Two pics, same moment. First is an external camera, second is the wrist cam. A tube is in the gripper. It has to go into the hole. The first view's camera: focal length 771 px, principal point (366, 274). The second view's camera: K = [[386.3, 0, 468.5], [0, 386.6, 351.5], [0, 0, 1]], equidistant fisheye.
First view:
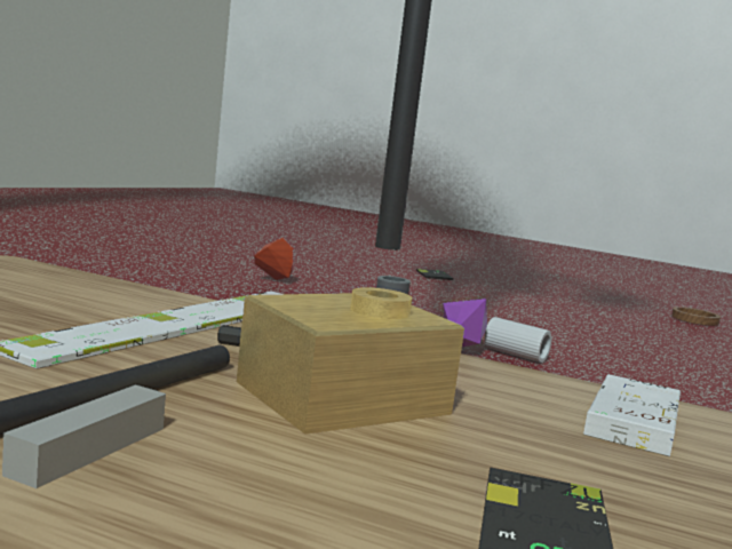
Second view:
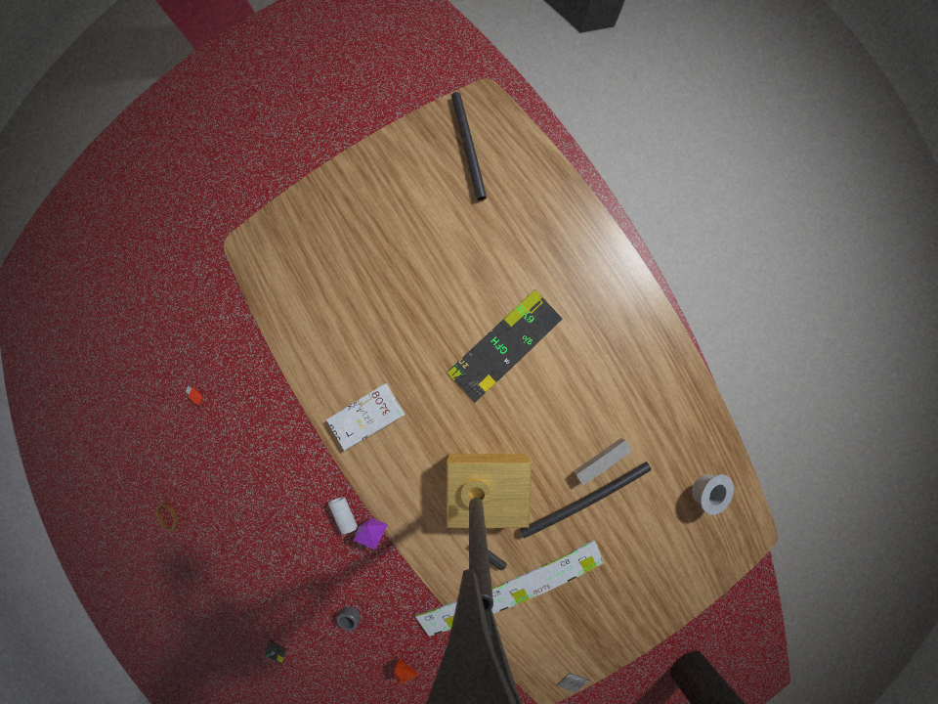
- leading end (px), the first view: (387, 247)
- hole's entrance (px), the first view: (382, 294)
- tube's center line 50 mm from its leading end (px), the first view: (403, 123)
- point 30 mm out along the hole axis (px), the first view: (391, 222)
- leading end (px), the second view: (476, 503)
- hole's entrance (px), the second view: (476, 495)
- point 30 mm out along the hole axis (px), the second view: (476, 507)
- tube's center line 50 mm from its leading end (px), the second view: (477, 528)
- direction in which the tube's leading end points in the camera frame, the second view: [0.00, 0.06, 1.00]
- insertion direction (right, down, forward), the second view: [0.00, 0.06, 1.00]
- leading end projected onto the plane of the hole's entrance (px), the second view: (475, 496)
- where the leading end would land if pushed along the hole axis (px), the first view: (381, 293)
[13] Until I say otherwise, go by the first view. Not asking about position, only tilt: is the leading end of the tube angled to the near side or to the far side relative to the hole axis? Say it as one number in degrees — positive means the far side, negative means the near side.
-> 0
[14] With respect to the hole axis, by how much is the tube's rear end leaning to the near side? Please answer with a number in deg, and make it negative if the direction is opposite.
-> 0
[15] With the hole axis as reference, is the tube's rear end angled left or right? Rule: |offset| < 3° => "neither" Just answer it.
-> neither
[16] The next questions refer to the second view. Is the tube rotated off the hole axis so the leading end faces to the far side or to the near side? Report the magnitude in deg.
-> 0°
